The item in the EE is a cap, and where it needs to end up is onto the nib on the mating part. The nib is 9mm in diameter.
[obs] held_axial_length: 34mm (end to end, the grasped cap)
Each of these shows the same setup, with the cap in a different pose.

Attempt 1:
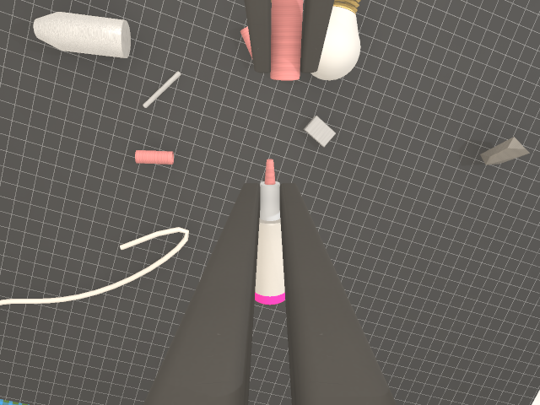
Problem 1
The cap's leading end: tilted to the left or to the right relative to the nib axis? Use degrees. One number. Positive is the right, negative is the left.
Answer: -1
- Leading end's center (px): [284, 78]
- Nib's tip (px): [269, 159]
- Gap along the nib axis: 30.6 mm

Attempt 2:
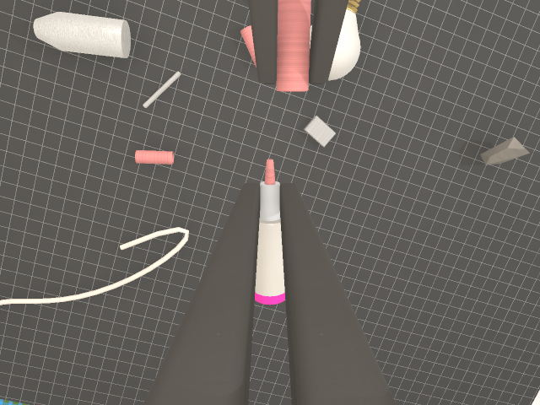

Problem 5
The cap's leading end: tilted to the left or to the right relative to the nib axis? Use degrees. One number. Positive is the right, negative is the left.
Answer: 0
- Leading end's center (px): [292, 90]
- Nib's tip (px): [269, 159]
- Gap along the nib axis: 26.3 mm

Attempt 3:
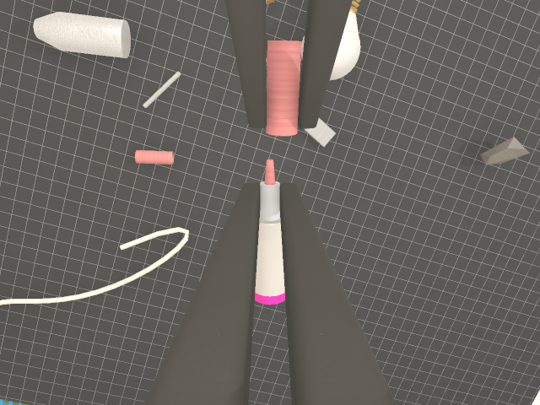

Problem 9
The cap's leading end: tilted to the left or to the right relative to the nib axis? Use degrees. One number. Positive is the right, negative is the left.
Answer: -1
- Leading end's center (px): [281, 133]
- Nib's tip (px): [269, 159]
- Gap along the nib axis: 10.2 mm

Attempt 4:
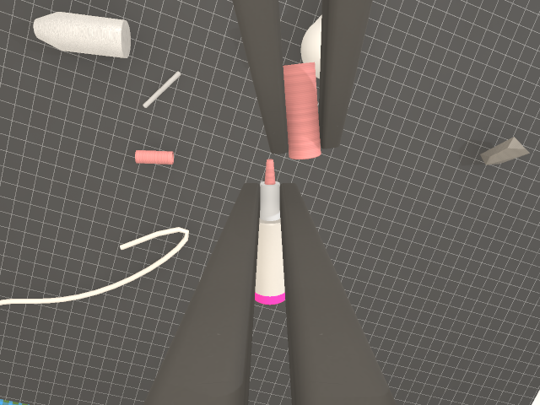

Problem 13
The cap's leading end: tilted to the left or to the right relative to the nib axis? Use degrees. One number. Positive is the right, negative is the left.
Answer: 6
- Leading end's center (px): [304, 155]
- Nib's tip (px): [269, 159]
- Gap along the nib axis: 2.3 mm
